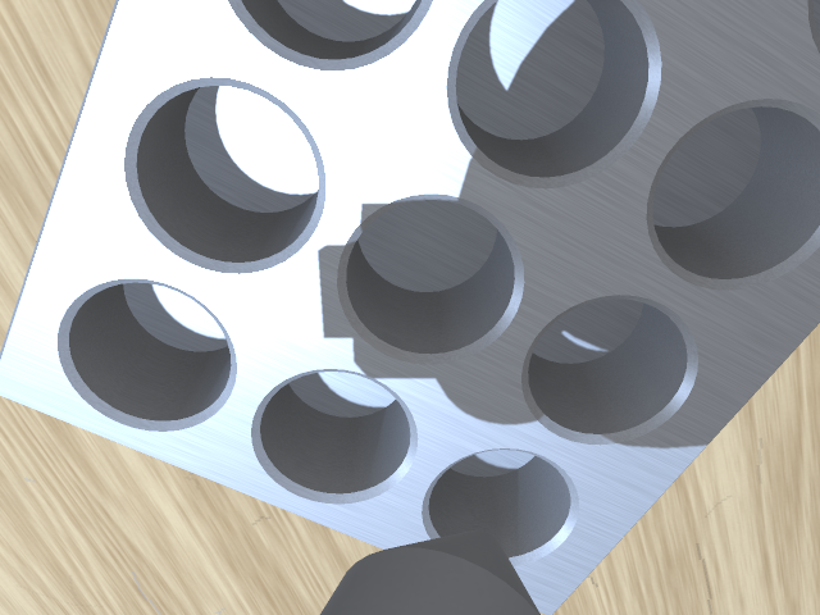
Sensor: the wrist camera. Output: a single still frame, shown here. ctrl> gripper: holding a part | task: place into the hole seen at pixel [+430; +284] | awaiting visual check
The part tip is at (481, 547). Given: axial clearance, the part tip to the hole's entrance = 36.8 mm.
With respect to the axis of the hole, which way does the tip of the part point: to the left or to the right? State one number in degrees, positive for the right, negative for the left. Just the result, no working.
21
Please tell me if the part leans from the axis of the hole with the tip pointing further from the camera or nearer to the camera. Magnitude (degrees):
5 degrees further
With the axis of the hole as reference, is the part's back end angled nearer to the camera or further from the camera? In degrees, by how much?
5 degrees nearer
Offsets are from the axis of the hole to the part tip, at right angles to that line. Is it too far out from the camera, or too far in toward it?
Too far out from the camera, 23.0 mm.
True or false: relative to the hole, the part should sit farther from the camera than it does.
False
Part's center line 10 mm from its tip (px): (459, 602)
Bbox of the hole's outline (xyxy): [345, 203, 515, 357]
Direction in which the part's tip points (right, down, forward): [0.36, -0.38, 0.85]
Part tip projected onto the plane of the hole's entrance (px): (463, 396)
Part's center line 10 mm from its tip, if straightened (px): (489, 609)
